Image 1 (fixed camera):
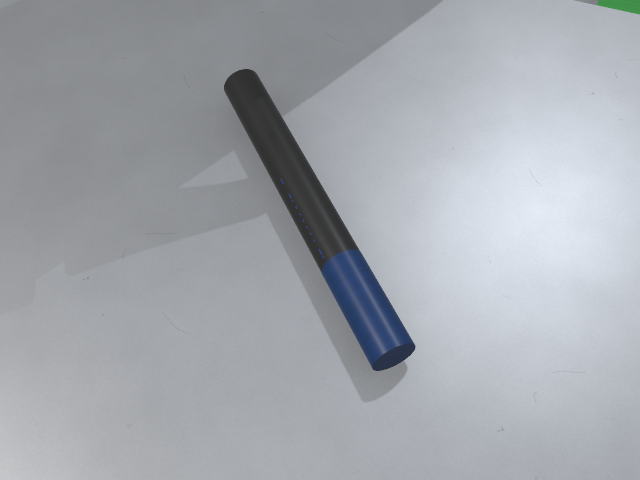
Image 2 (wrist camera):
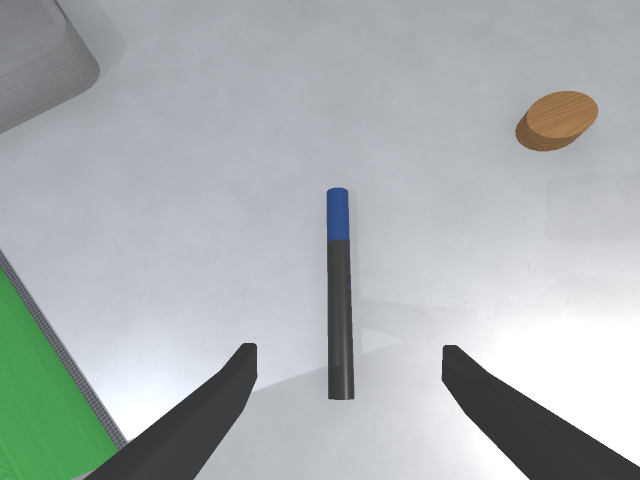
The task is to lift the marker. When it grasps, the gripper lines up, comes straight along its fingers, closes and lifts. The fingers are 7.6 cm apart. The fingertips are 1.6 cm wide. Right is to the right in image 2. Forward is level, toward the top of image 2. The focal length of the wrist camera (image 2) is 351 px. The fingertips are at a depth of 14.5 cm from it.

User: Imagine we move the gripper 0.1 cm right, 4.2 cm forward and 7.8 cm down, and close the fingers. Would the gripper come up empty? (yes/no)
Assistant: no

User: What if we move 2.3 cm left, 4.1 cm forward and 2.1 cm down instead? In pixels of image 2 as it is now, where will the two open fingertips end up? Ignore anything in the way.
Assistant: (224, 278) and (373, 279)

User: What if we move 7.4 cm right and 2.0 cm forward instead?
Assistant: (432, 312) and (611, 314)
